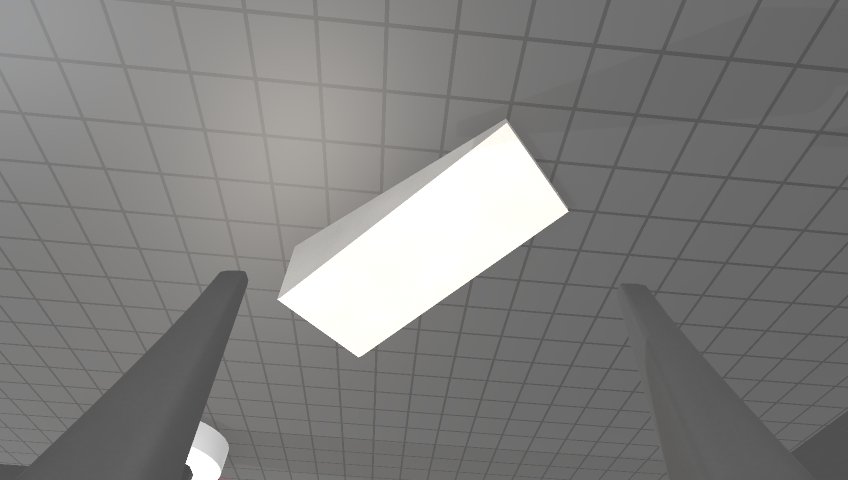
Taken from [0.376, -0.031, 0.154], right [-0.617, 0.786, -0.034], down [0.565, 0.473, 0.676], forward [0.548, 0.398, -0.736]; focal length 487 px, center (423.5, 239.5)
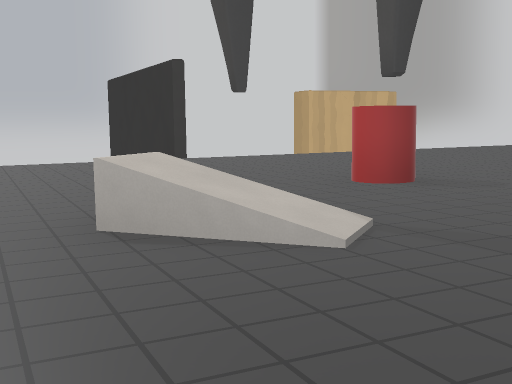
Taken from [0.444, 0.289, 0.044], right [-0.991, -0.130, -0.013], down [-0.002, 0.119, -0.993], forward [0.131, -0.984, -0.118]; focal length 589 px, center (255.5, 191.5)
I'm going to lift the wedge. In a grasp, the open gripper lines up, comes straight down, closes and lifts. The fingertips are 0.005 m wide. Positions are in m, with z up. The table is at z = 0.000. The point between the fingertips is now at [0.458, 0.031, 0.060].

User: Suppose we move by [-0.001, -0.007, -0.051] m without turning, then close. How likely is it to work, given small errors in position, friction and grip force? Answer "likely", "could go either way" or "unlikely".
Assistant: unlikely

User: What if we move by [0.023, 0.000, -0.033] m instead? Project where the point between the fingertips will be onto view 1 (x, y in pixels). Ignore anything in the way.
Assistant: [393, 247]

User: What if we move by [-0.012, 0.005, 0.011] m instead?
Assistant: [475, 298]

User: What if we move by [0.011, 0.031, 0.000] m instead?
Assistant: [484, 342]

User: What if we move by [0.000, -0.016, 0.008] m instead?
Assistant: [384, 279]

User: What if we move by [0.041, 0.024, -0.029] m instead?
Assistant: [416, 308]

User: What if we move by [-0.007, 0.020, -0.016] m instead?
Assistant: [495, 262]
